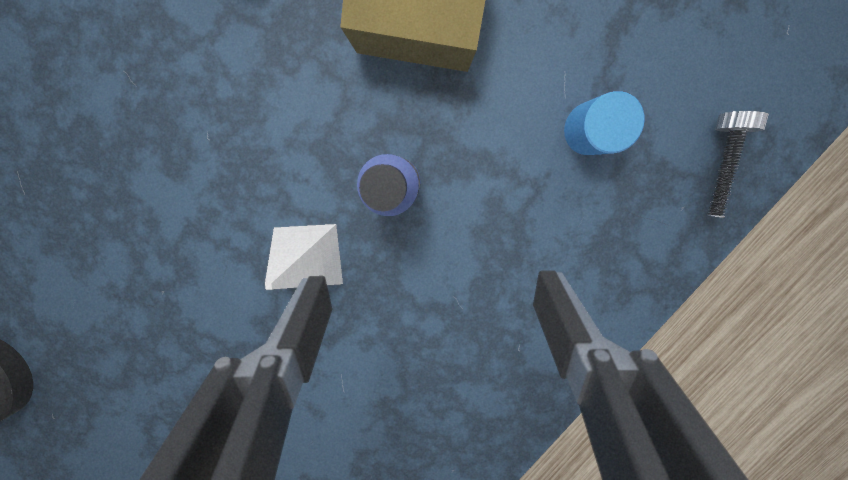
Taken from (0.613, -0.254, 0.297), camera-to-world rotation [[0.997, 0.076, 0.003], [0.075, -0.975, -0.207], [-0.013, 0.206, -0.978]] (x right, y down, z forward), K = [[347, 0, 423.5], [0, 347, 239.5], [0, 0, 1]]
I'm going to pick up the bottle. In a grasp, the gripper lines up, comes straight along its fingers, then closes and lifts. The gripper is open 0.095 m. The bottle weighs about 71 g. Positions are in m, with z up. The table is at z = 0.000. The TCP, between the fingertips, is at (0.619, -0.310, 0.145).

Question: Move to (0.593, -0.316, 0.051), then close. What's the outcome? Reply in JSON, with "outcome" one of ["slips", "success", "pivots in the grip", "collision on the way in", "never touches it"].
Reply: {"outcome": "never touches it"}

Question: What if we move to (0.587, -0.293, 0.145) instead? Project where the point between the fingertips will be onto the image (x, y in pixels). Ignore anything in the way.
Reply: (364, 251)

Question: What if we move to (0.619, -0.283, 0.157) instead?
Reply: (437, 240)

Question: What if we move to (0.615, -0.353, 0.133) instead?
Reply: (417, 359)

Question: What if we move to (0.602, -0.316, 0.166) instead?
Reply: (388, 319)
